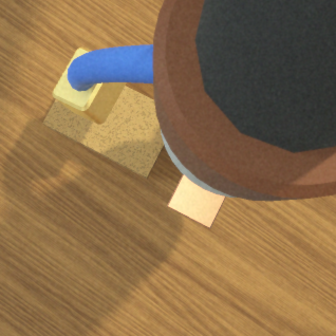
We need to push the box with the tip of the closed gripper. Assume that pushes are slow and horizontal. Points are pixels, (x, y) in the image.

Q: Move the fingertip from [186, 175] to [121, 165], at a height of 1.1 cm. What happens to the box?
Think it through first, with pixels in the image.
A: In the image, it goes mostly left.
The center of mass is at [112, 121].
The push's line passes below the center of mass.
Pushing left, below the center of mass, turns it clockwise.
Answer: It slides, and turns clockwise by about 20° (seen from above).
